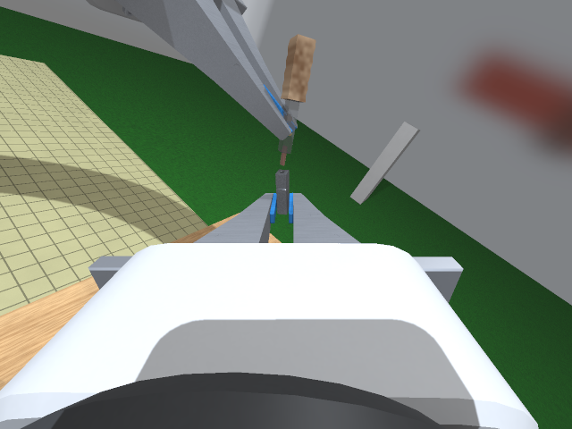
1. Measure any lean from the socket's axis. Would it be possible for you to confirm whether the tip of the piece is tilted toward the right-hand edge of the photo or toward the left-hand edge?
It is tilted toward the left-hand edge.

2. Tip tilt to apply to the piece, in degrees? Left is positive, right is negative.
-11°

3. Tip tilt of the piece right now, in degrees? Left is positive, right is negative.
+11°

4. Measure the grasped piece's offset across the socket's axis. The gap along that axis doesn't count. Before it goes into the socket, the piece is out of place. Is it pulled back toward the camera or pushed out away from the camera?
Pushed out

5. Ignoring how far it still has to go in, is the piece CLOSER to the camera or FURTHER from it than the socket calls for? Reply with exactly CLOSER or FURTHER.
FURTHER

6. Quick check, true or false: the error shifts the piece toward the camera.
False

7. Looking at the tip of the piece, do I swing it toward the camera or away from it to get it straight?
Away
